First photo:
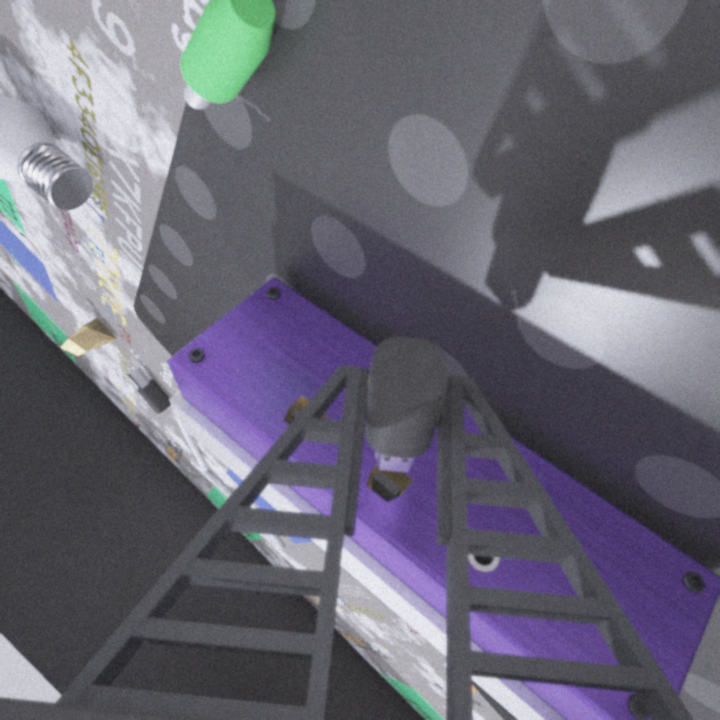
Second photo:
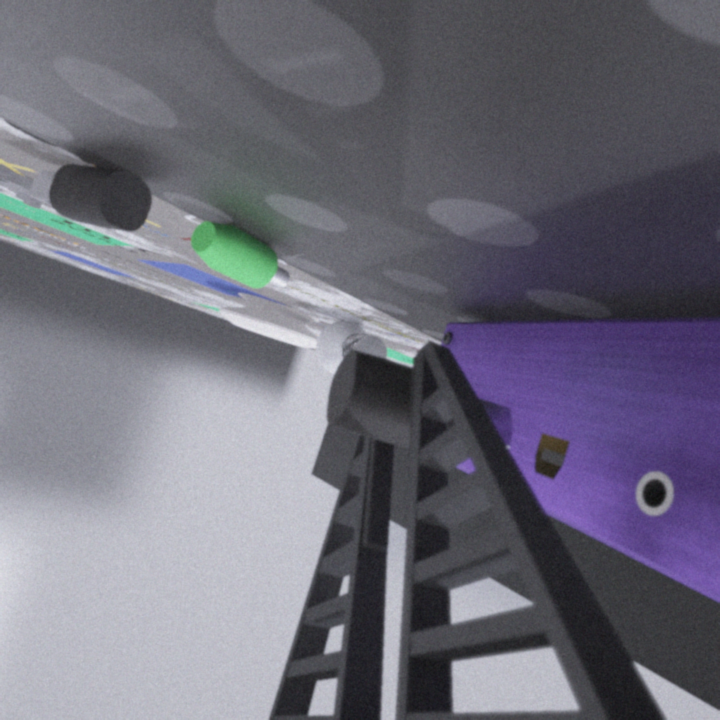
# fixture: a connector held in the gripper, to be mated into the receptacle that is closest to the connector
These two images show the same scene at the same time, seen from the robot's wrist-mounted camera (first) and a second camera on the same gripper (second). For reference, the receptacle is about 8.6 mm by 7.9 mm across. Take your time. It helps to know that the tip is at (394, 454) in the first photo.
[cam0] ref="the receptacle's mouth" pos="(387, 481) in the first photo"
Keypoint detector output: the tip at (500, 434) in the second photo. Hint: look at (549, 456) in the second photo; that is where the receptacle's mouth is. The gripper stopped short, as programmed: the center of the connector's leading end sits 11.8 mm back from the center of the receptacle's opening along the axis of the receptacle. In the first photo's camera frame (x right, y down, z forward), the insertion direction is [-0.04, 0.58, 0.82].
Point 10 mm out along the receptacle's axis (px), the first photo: (391, 462)
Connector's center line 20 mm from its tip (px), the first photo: (403, 406)
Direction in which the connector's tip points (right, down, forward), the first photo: [-0.03, 0.57, 0.82]
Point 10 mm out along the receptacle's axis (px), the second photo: (506, 442)
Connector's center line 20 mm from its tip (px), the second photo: (404, 406)
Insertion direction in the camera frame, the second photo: [0.90, 0.31, 0.31]
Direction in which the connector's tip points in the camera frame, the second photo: [0.90, 0.30, 0.31]
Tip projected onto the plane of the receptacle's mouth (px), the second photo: (551, 451)
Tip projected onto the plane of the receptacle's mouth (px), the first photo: (390, 477)
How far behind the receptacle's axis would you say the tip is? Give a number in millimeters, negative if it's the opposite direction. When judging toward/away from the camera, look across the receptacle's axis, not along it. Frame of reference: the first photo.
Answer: 1
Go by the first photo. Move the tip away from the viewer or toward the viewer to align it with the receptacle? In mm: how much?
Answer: Toward, 1 mm
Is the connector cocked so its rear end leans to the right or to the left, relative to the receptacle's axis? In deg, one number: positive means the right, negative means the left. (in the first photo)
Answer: 0
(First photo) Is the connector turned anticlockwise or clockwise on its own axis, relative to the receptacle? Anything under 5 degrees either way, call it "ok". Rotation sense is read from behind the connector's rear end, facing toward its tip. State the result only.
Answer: Anticlockwise
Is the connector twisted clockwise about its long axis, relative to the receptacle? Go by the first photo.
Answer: No
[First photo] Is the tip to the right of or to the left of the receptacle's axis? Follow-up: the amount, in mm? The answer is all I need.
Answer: 0 mm
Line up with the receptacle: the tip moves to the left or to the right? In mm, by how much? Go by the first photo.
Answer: 0 mm
